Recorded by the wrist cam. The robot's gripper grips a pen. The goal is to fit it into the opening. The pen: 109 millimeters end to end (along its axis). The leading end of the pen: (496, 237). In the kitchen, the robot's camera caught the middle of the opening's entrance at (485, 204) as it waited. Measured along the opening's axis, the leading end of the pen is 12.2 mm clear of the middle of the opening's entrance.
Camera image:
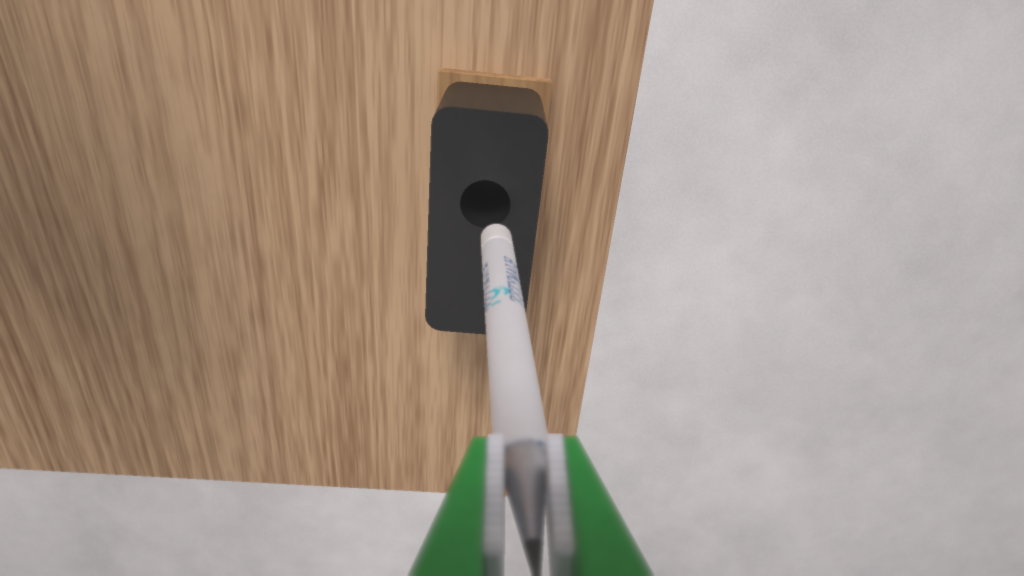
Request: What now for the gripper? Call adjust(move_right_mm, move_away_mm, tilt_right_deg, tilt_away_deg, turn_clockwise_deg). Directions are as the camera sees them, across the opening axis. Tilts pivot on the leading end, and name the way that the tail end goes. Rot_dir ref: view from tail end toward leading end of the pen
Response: adjust(-3.7, -4.8, -3, 3, 0)
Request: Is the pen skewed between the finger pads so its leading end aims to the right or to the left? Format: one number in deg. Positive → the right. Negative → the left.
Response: -4
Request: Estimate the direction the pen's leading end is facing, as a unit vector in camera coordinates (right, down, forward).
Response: [-0.07, -0.45, 0.89]
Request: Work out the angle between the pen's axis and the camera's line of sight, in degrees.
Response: 22°
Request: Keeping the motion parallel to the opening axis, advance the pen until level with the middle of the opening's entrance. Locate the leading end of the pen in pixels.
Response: (496, 220)
